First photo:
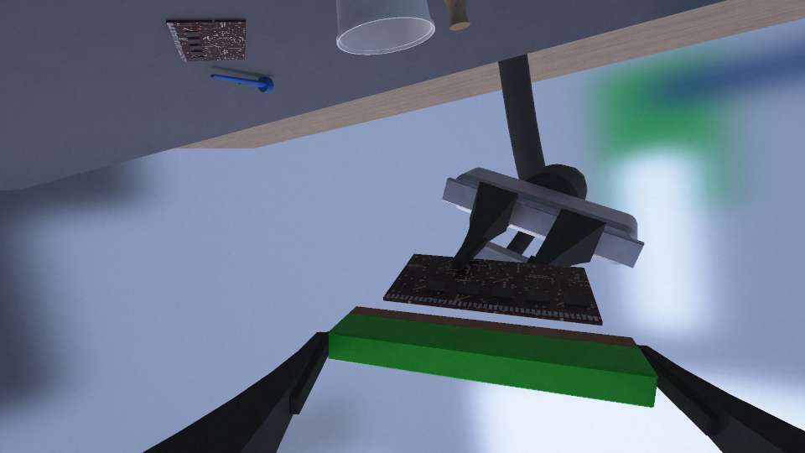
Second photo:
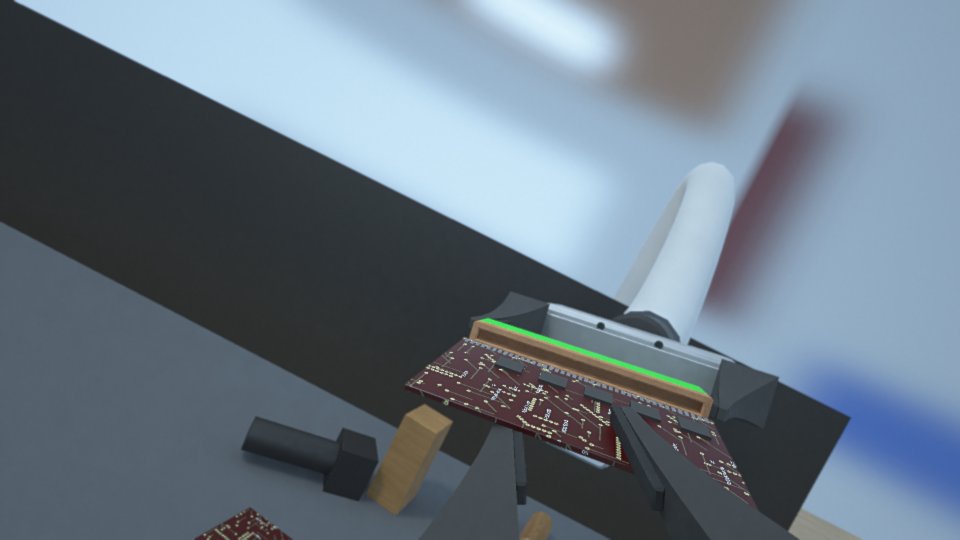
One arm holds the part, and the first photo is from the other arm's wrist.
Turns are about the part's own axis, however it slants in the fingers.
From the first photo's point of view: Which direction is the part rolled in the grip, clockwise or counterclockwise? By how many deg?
14 deg counterclockwise
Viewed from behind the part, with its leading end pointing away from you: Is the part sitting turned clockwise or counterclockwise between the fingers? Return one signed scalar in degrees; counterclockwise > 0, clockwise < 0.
-14
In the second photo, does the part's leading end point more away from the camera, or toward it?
away
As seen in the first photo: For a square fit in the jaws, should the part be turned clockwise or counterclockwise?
clockwise
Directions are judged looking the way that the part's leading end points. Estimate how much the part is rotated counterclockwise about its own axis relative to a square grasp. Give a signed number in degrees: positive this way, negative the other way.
-14
